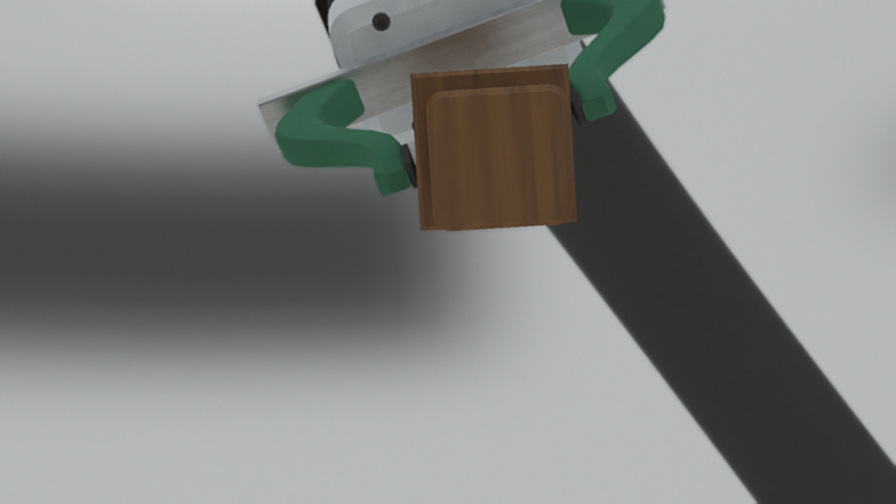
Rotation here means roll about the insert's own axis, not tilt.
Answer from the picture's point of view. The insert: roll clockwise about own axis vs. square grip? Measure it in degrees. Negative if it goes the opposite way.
16.7
